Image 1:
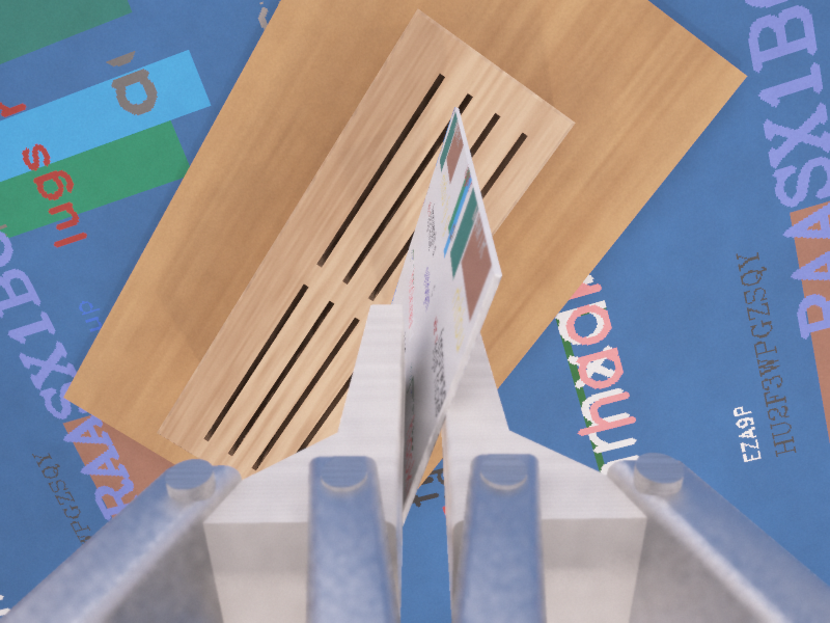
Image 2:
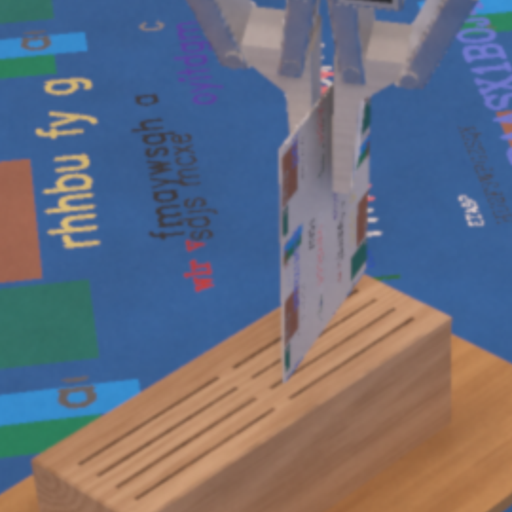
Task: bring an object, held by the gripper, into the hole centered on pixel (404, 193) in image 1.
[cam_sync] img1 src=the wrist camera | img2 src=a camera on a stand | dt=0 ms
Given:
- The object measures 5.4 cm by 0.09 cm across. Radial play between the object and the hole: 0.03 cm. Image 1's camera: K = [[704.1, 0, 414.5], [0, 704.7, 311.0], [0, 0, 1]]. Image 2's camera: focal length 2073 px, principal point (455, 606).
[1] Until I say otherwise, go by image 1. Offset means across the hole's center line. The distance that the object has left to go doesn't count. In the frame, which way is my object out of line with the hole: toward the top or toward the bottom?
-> bottom

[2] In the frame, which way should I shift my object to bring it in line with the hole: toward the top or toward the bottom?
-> top

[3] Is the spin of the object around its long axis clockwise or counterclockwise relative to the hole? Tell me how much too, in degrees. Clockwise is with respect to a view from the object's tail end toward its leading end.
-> counterclockwise, 17°

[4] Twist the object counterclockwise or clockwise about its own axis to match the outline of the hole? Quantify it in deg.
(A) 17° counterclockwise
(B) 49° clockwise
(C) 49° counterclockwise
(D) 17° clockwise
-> D

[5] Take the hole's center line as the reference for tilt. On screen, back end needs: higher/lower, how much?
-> Higher, 9°

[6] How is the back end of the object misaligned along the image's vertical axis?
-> Tilted down

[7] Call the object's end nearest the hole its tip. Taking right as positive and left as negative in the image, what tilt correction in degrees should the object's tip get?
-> 4°

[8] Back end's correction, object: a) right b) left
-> b

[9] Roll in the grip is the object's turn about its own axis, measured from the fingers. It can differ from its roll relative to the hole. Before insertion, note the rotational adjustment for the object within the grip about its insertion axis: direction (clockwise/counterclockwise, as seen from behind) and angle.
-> Counterclockwise, 18°
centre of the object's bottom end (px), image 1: (419, 221)
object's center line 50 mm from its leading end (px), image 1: (421, 325)
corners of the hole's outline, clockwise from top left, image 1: (465, 96), (471, 100), (349, 282), (343, 278)
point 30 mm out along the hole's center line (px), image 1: (391, 217)
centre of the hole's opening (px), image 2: (315, 337)
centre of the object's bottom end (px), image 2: (325, 325)
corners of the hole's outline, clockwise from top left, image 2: (251, 376), (372, 299), (376, 301), (255, 378)
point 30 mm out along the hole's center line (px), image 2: (311, 253)
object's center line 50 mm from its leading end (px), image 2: (326, 195)
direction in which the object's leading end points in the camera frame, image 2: [-0.05, 0.62, 0.79]
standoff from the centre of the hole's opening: 8.3 mm
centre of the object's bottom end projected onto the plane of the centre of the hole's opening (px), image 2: (326, 348)
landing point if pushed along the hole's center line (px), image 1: (421, 214)

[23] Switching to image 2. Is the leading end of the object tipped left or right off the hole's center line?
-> left
